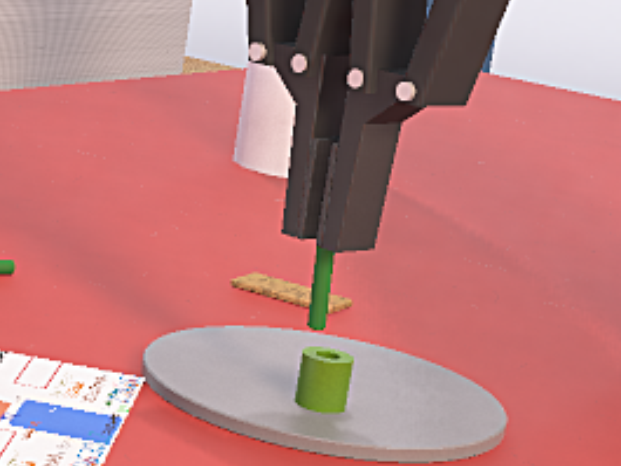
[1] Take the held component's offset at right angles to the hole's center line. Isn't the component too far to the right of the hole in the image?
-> No
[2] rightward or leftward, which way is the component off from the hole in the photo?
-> leftward
